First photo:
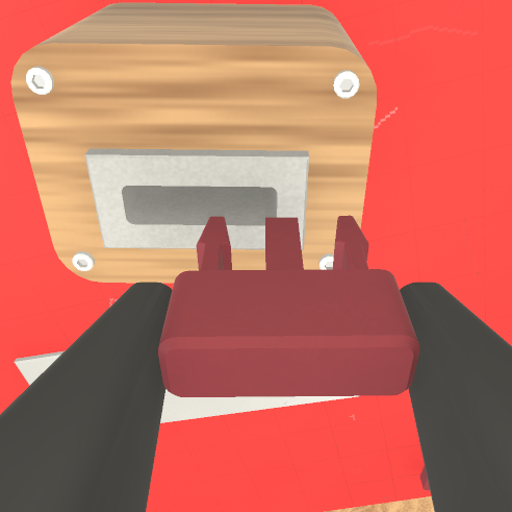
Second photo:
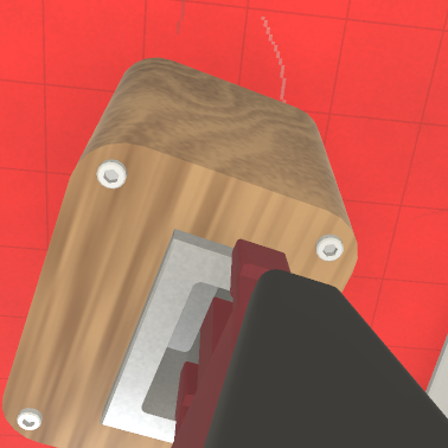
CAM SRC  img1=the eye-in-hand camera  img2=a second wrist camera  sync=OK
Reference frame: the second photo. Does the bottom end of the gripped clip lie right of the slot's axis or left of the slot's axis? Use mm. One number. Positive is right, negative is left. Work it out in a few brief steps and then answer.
Leading end at (230, 316), slot at (188, 355)
Gap along the axis ≈ 7.5 mm
Pushed straight in, it lands at (230, 287)
Its miss has a component of 38.7 px right
Scale that way ≈ 6.41 px/mm
Offset = 38.7 / 6.41 = 6.0 mm
Final answer: 6.0
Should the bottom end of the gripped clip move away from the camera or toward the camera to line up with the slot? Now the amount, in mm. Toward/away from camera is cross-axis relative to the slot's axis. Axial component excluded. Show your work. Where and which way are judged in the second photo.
The second photo: leading end at (230, 316), slot at (188, 355)
The first photo: leading end at (281, 234), slot at (200, 206)
Let g be the gap along the axis, d the offset away from the second photo's camera, and s the offset to the right in the second photo
s ≈ 6.0 mm
In the second photo it looks -5.8 mm out along the axis: 0.64 g + 0.77 d - 0.03 s = -5.8
In the first photo it looks 14.5 mm across the axis (right is positive): -0.83 d + 0.56 s = 14.5
Solving: g = 7.4 mm, d = -13.4 mm
Final answer: 13.4 mm away
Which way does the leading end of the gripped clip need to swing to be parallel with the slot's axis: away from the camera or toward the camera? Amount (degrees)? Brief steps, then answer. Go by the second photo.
If it were straight, the gripped clip would be seen about 36° from end-on
It's seen about 36° from end-on
Its rear end leans 36 - 36 = 0°
Final answer: 0°
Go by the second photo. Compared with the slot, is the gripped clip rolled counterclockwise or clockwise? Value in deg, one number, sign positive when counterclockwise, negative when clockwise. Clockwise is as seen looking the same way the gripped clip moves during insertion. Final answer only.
1
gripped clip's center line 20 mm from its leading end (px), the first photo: (285, 302)
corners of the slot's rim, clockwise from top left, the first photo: (120, 185), (277, 187), (276, 225), (127, 224)
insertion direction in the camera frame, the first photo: [0.00, -0.61, 0.80]
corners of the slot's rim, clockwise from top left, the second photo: (195, 279), (243, 294), (182, 423), (139, 411)
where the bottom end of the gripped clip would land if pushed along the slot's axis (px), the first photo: (280, 214)
